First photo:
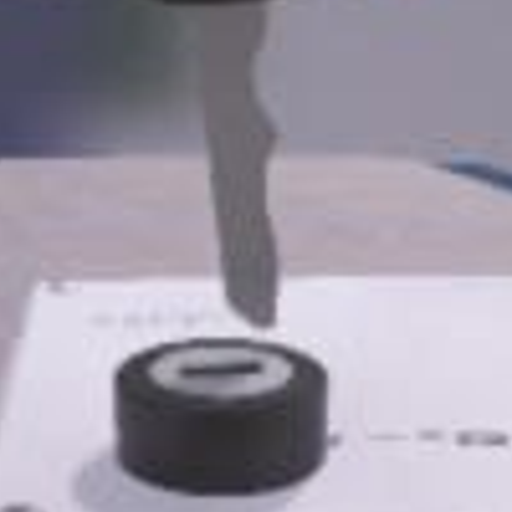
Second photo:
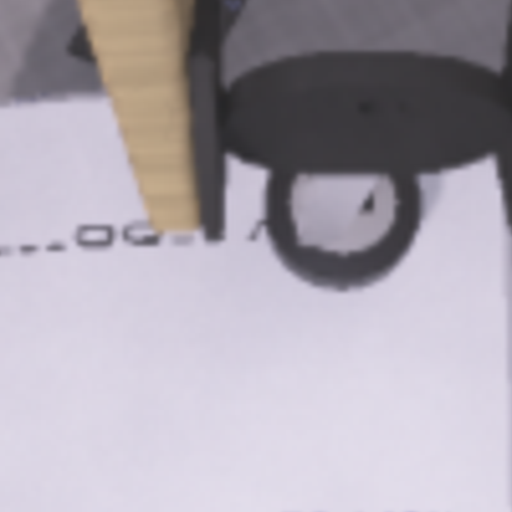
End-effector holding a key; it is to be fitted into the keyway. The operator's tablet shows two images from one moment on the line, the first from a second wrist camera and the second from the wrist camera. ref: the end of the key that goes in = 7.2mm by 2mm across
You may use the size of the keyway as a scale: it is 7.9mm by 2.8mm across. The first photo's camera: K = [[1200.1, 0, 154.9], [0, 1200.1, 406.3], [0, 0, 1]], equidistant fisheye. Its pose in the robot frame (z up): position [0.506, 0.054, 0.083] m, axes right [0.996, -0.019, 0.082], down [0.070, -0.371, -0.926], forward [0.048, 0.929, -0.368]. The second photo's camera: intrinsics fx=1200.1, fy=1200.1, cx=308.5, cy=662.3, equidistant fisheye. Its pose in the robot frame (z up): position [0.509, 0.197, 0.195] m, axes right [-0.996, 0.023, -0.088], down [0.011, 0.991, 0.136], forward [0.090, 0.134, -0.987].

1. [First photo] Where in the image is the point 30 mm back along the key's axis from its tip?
(231, 13)

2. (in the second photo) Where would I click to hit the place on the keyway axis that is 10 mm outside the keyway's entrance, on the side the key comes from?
(346, 181)

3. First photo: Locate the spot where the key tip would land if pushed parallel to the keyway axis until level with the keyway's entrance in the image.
(265, 351)

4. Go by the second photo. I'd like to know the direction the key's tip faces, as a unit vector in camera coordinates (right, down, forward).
[-0.12, -0.11, 0.99]

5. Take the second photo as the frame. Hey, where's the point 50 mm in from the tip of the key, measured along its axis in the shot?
(379, 95)

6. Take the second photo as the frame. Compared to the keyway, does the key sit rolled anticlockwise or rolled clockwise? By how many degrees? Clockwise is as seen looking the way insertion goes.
0°

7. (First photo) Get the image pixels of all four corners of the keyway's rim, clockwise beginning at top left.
(178, 366), (262, 364), (265, 374), (179, 376)

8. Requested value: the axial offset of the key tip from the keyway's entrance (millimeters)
2.6 mm

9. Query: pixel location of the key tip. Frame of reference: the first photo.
(265, 325)

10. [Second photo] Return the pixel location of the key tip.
(307, 237)

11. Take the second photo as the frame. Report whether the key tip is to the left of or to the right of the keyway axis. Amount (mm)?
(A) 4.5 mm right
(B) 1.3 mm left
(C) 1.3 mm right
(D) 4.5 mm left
D

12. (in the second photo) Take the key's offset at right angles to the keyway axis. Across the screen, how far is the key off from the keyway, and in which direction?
4.5 mm to the left

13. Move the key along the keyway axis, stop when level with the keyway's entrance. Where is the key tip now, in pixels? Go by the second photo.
(307, 242)

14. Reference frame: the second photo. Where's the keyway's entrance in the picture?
(343, 202)

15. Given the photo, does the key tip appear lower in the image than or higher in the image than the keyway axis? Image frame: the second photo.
lower

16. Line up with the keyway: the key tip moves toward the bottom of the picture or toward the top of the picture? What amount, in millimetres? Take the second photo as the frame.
up, 5.3 mm

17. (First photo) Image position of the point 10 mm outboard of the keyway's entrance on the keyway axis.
(221, 266)

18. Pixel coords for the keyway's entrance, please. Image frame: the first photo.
(221, 370)

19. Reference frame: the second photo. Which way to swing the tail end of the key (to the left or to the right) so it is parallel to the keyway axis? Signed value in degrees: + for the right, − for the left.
-6

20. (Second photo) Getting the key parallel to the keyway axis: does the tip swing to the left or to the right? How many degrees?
right, 6°

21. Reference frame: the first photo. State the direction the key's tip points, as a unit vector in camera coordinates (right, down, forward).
[0.13, 0.91, 0.39]

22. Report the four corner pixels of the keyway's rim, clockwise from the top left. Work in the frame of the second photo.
(311, 192), (374, 191), (374, 212), (311, 213)
